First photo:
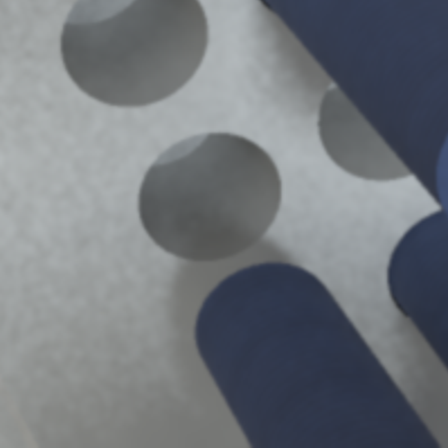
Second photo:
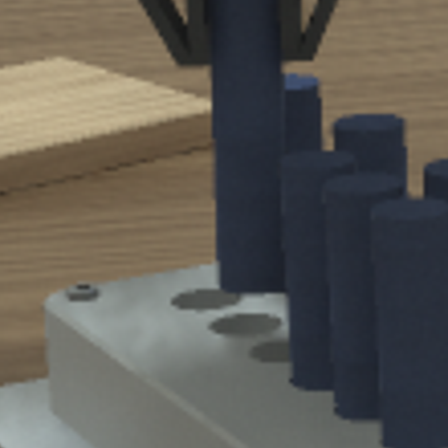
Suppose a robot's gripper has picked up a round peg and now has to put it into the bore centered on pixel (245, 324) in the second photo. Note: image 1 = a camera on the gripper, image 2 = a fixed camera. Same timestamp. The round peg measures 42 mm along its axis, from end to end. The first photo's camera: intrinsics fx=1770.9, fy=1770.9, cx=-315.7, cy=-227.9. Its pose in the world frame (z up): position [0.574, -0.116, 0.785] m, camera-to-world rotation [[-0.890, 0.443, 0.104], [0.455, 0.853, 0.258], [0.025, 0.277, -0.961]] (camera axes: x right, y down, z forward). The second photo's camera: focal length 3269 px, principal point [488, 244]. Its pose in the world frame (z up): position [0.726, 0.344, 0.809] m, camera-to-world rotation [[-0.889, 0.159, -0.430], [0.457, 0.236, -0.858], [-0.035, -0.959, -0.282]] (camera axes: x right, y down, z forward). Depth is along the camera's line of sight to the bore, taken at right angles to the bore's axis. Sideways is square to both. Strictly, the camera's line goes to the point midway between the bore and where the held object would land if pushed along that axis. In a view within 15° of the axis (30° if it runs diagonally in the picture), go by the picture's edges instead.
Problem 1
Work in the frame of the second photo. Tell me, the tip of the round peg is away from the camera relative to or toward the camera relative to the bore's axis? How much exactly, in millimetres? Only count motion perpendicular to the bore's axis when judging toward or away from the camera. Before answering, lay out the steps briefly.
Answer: The second photo: tip at [253, 284], bore at [245, 324]
The first photo: tip at [265, 325], bore at [209, 197]
Let g be the gap along the axis, d the offset away from the second photo's camera, and s the offset to the right in the second photo
s ≈ 1.4 mm
In the second photo it looks 5.2 mm out along the axis: 0.95 g + 0.3 d = 5.2
In the first photo it looks 8.7 mm out along the axis: 0.56 g - 0.74 d + 0.38 s = 8.7
Solving: g = 7.2 mm, d = -5.6 mm
Answer: Toward, 5.6 mm
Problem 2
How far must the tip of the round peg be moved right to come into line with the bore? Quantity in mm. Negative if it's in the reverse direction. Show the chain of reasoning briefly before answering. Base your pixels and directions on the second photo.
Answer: Tip at [253, 284], bore at [245, 324]
Gap along the axis ≈ 7.2 mm
Pushed straight in, it lands at [256, 336]
Its miss has a component of 10.6 px right
Scale that way ≈ 7.53 px/mm
Offset = 10.6 / 7.53 = 1.4 mm
Answer: -1.4
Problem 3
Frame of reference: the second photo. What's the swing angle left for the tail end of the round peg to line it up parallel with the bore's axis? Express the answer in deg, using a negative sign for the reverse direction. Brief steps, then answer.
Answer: Tip at [253, 284]
30 mm back along its center line: [247, 62]
If it were straight, that would be at [240, 62]
The difference has a component of 6.1 px right
At about 7.76 px/mm, that's 6.1 / 7.76 = 0.8 mm
Its tail end leans asin(0.8 / 30) = 2° that way, so its tip points left
Answer: +2
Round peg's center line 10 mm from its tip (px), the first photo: [325, 420]
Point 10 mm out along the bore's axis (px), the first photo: [258, 277]
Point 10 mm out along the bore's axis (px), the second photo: [241, 253]
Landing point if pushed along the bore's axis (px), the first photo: [230, 266]
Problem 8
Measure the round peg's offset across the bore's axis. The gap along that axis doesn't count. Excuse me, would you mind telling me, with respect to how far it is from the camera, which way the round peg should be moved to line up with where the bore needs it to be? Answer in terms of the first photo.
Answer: Nearer the camera
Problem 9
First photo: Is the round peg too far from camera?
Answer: Yes
